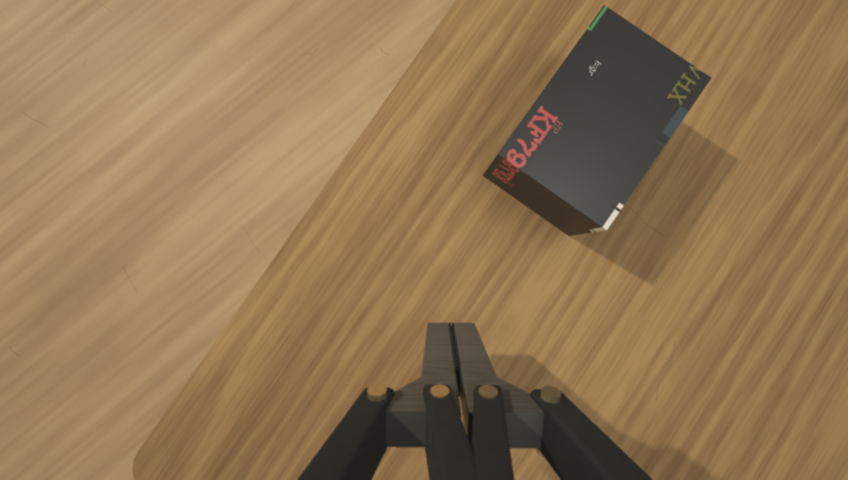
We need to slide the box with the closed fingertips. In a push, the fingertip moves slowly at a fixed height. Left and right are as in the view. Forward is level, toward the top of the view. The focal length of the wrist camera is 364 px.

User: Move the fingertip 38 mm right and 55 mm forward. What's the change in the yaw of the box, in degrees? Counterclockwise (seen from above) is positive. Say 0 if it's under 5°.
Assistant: 0
